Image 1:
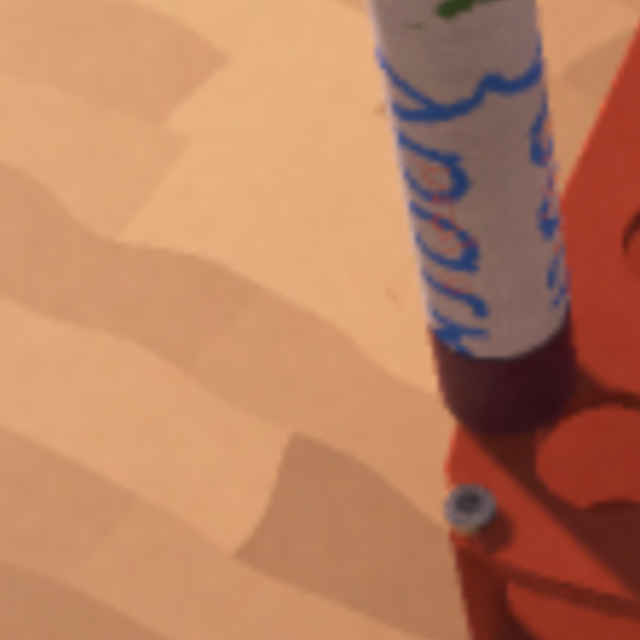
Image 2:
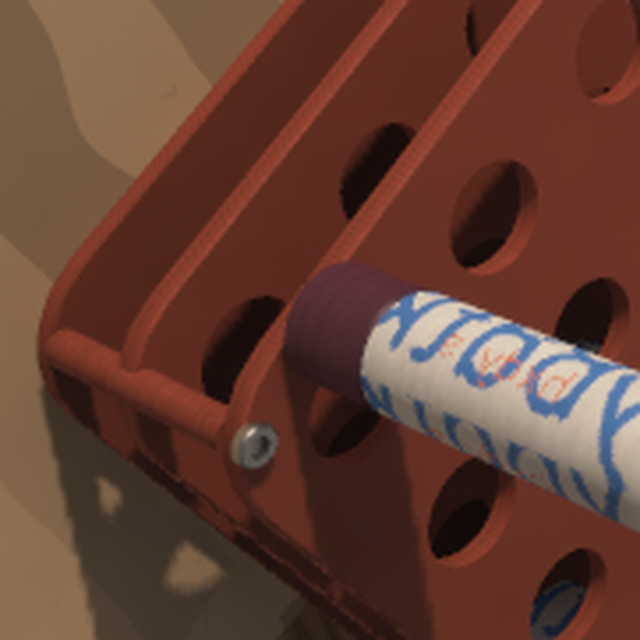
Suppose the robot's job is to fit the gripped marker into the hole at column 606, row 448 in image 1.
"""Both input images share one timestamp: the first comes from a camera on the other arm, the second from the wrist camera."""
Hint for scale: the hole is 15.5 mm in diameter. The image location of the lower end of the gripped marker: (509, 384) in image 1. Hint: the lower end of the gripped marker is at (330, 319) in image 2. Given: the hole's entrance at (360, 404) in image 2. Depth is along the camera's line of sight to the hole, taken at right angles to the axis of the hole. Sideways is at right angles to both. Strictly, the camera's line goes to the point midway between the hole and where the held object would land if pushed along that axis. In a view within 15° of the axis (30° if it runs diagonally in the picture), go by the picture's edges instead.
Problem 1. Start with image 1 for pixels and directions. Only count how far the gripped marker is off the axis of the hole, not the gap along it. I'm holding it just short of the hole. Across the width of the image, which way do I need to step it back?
To the right.
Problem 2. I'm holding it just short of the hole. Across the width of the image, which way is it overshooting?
To the left.
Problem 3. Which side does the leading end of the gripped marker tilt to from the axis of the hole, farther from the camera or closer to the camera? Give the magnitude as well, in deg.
0 deg
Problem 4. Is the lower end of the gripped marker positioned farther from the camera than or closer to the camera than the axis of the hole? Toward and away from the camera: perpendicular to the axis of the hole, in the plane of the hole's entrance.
farther
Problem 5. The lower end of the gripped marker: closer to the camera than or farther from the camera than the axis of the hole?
farther
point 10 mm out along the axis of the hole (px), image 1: (601, 392)
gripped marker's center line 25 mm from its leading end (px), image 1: (487, 234)
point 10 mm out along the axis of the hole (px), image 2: (415, 429)
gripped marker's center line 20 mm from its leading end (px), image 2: (444, 367)
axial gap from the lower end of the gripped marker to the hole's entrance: 0.2 mm
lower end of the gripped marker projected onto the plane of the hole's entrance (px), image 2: (329, 319)
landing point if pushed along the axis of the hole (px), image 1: (509, 385)
